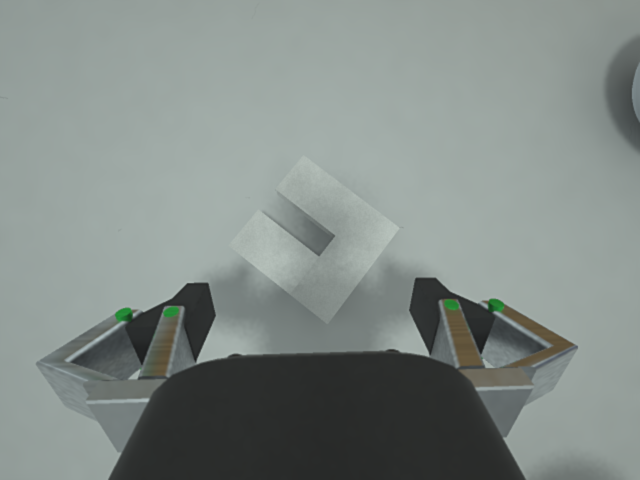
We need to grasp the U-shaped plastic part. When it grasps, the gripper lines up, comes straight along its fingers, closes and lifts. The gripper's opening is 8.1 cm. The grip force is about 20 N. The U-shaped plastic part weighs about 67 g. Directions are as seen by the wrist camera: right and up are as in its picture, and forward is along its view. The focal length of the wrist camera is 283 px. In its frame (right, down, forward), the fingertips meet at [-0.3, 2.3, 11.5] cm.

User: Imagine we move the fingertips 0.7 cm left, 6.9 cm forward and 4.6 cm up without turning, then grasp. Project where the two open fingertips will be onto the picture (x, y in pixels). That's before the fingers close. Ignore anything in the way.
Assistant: [243, 205] and [367, 204]

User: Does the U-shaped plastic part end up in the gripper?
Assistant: No.

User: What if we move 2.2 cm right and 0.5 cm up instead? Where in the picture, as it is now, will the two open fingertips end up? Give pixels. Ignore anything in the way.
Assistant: [268, 287] and [466, 282]

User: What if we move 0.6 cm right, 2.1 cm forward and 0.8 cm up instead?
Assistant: [242, 273] and [410, 269]

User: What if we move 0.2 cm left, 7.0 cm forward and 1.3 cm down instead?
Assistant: [250, 296] and [374, 293]
